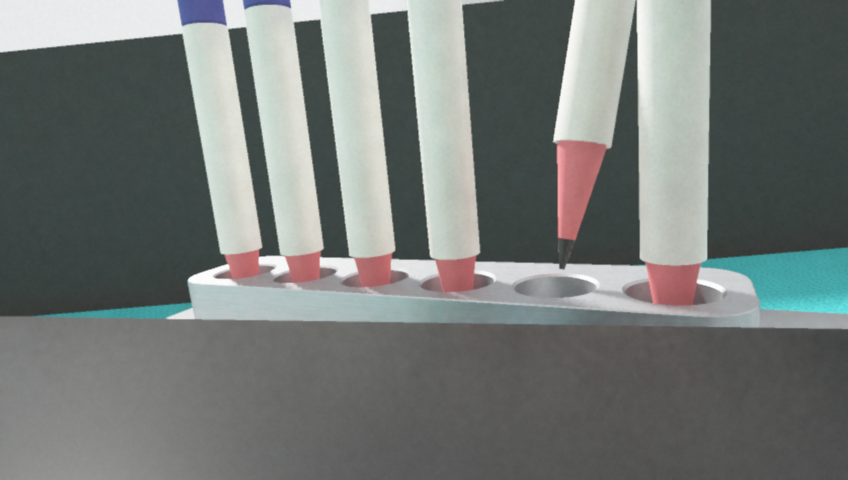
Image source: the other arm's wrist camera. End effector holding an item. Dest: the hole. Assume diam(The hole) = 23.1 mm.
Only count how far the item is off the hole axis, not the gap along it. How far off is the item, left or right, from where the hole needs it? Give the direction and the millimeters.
2.2 mm right
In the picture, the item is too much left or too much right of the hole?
Too much right
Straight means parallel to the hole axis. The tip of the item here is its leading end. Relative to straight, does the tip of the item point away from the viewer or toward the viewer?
toward
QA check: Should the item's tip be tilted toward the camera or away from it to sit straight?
The tip should be tilted 9° away from the camera.
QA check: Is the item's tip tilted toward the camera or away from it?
The tip is tilted 9° toward the camera.
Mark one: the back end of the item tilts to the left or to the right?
right
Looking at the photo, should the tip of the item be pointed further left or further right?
It should be pointed further right.
